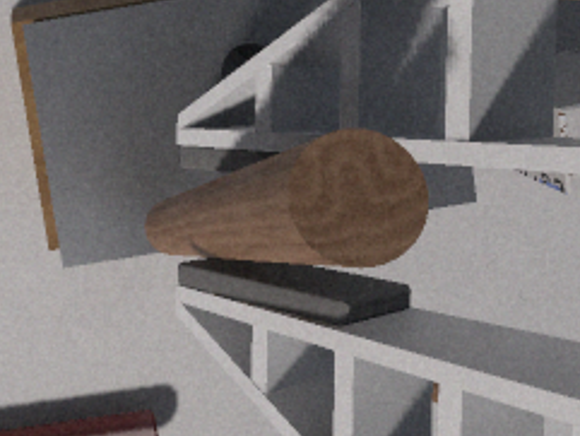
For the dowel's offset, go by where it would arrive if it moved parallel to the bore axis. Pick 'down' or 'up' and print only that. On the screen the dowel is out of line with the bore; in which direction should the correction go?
up
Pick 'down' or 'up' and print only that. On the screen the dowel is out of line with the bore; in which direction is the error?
down
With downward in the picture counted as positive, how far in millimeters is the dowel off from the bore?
+22.4 mm
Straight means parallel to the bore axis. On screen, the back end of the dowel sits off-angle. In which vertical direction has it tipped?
Up
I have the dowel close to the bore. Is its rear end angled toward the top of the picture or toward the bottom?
Top
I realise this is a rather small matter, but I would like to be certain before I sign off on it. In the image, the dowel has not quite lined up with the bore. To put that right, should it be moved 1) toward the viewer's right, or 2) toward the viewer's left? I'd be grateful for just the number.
1
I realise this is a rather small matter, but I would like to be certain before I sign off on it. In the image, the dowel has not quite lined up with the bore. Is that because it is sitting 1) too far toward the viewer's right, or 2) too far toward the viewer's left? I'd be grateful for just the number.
2
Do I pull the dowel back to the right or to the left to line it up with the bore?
right
